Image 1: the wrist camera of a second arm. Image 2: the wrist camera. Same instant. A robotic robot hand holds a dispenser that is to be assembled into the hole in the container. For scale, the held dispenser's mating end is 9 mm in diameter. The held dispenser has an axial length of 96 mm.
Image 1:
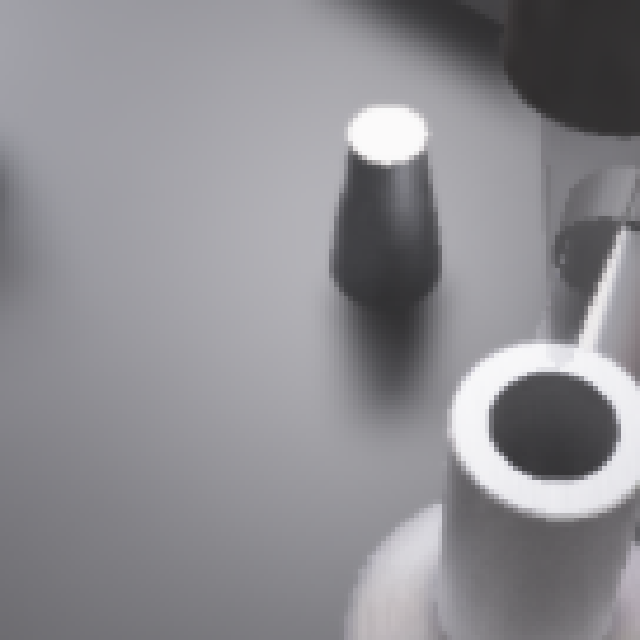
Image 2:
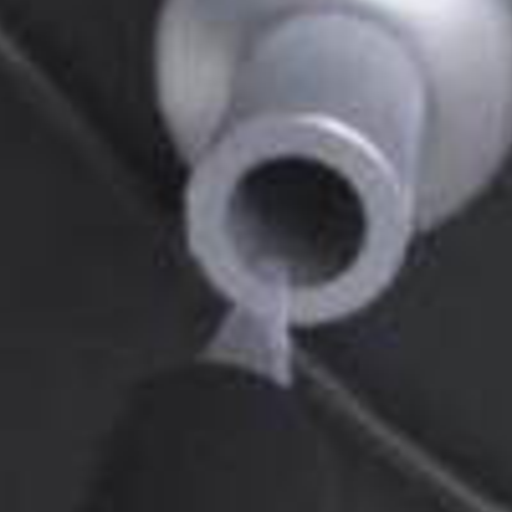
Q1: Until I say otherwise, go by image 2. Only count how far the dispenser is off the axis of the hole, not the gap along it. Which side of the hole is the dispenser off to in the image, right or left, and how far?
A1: Left, 0.7 mm
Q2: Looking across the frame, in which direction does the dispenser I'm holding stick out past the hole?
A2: To the left.
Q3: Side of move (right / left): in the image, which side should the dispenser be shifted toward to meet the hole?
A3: Right
